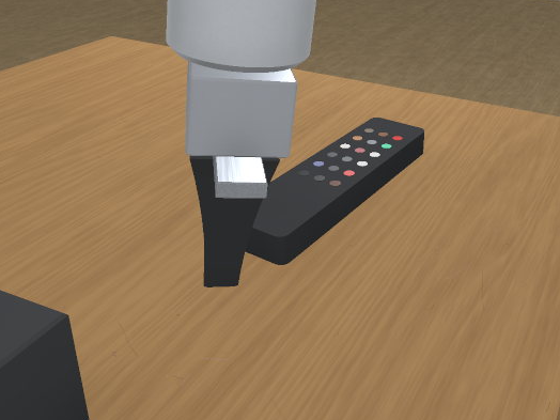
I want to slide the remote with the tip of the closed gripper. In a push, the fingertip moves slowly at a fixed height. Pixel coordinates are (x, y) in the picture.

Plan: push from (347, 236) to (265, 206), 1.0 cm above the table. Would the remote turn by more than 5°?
Yes
